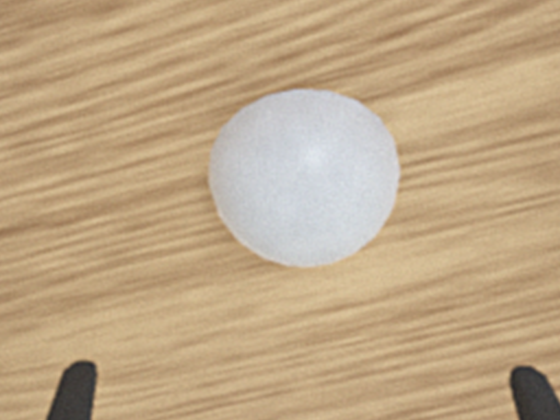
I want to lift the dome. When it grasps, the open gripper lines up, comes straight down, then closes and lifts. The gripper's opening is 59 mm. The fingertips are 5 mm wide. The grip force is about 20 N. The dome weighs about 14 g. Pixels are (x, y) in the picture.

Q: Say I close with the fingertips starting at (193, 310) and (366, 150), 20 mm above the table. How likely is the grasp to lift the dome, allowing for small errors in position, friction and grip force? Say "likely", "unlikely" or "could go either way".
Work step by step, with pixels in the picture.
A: Way in: clear.
The fingers overlap it by 3 mm from their tips.
They meet a corner or a slope.
That's too steep for friction to hold.
Answer: unlikely
